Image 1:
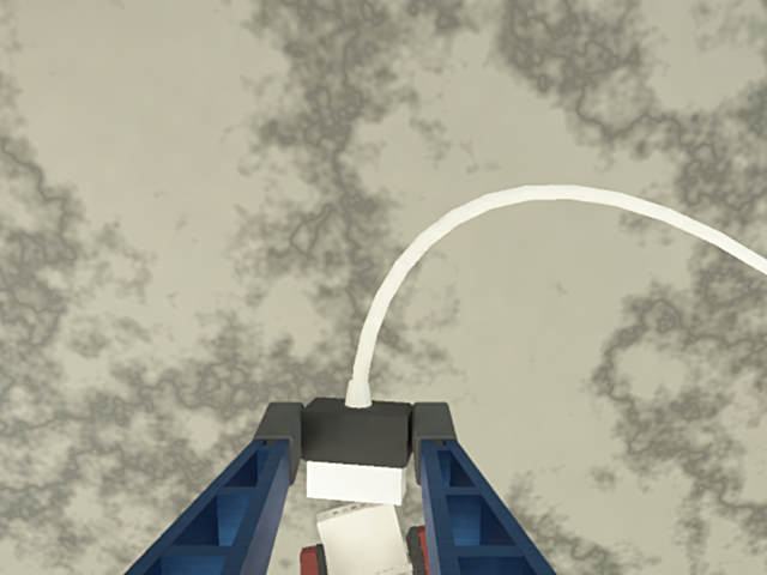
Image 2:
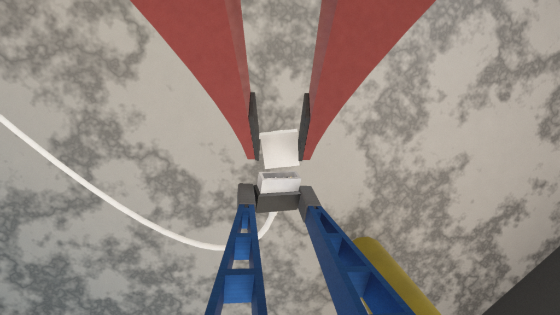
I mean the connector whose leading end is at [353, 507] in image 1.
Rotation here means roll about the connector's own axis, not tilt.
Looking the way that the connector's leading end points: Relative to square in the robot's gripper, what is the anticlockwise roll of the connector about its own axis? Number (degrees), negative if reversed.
+1

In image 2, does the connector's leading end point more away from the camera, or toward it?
Away

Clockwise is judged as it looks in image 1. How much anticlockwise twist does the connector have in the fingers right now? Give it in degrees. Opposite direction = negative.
-1

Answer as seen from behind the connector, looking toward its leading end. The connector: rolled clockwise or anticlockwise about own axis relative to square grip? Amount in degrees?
1 degree anticlockwise
